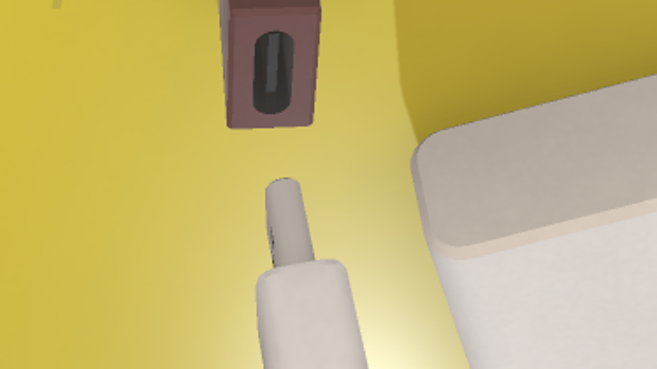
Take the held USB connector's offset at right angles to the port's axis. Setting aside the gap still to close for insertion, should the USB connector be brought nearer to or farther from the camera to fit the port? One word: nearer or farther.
nearer

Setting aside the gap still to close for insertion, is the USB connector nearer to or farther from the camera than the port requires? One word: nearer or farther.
farther

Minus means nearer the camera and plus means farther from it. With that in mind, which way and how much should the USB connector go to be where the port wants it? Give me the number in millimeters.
-4.5 mm

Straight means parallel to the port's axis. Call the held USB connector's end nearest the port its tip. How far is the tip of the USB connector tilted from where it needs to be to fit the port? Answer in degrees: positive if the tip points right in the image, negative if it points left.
-5°

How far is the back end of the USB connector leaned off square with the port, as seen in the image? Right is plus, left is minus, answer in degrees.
5°

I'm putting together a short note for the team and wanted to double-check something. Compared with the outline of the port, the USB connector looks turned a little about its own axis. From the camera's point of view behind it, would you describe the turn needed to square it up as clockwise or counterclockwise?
Clockwise

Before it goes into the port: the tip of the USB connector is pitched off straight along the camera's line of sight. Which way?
Toward the lens
